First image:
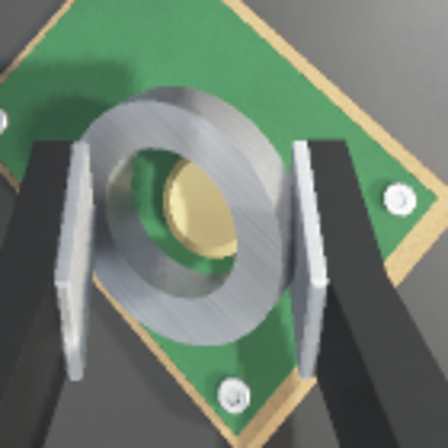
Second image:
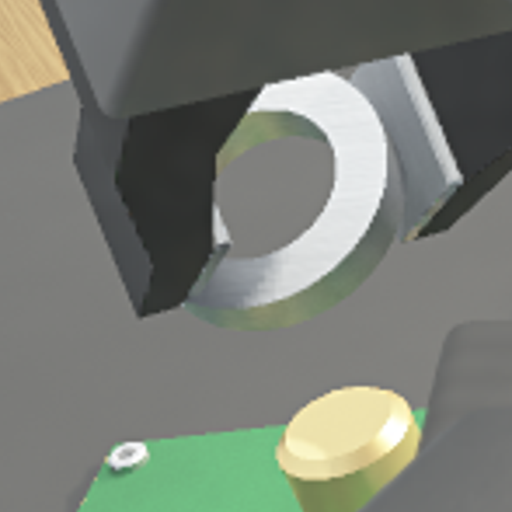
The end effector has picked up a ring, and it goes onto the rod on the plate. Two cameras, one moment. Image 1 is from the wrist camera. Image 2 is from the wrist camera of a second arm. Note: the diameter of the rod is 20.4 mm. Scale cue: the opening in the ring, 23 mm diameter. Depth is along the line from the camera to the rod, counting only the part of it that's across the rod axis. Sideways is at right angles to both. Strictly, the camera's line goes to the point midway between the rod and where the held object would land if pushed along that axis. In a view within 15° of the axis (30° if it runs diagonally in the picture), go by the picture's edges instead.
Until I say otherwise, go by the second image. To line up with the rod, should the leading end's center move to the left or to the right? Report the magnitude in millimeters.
5 mm left
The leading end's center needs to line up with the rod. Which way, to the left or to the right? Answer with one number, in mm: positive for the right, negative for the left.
-5
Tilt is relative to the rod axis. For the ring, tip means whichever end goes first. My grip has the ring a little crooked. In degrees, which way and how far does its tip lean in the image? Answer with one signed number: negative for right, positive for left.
-11°
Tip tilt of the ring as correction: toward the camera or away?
As correction, the tip should be tilted 26° toward the camera.
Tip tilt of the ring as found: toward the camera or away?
As found, the tip is tilted 26° away from the camera.
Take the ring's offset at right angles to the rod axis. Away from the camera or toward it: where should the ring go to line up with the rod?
Toward it
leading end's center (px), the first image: [192, 201]
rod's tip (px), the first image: [211, 201]
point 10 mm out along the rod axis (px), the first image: [198, 204]
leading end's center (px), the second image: [278, 209]
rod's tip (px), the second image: [338, 422]
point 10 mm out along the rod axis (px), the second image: [314, 369]
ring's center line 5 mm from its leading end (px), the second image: [262, 191]
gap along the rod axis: 34 mm
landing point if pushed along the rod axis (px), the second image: [362, 398]
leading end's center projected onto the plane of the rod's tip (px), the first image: [237, 190]
